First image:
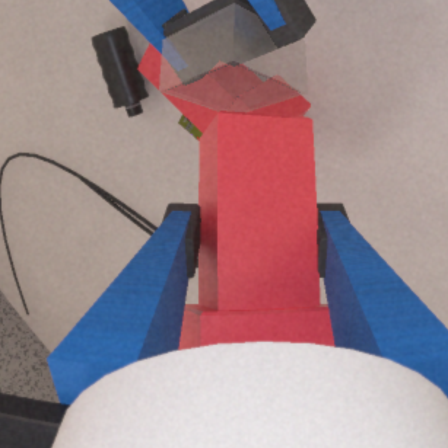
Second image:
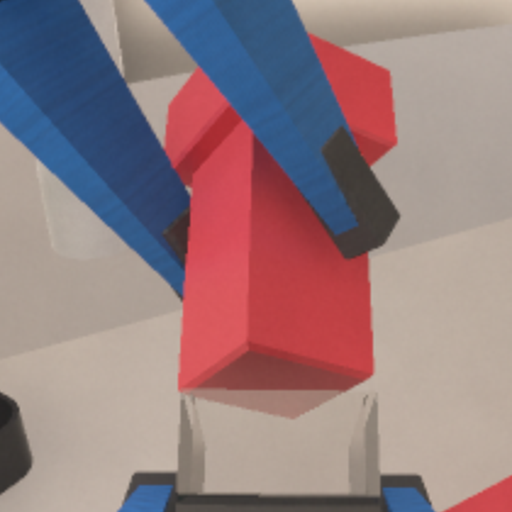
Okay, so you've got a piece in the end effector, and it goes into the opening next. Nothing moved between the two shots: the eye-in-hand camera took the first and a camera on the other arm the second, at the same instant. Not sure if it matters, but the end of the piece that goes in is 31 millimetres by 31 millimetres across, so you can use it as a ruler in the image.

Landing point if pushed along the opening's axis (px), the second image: [272, 434]
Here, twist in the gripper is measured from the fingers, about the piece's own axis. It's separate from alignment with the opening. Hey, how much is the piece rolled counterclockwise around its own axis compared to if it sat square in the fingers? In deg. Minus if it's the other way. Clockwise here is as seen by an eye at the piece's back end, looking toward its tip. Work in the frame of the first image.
-16
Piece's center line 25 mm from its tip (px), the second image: [274, 286]
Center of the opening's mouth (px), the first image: [233, 92]
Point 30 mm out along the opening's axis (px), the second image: [279, 289]
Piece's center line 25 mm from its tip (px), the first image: [253, 199]
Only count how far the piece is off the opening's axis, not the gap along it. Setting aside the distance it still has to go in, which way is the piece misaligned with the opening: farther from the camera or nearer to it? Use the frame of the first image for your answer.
Farther
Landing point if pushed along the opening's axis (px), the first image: [252, 98]
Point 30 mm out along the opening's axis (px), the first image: [232, 179]
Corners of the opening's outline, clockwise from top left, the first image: [168, 91], [233, 65], [298, 93], [233, 113]
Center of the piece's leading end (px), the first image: [252, 126]
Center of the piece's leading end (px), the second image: [273, 388]
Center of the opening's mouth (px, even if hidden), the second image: [278, 421]
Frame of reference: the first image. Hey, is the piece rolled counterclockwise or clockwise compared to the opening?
Counterclockwise
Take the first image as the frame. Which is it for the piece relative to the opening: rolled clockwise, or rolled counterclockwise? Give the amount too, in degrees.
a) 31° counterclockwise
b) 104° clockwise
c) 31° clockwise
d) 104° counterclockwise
a
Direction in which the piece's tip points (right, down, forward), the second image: [-0.01, 0.87, -0.50]
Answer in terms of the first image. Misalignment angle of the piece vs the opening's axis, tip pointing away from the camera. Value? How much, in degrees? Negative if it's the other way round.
-1
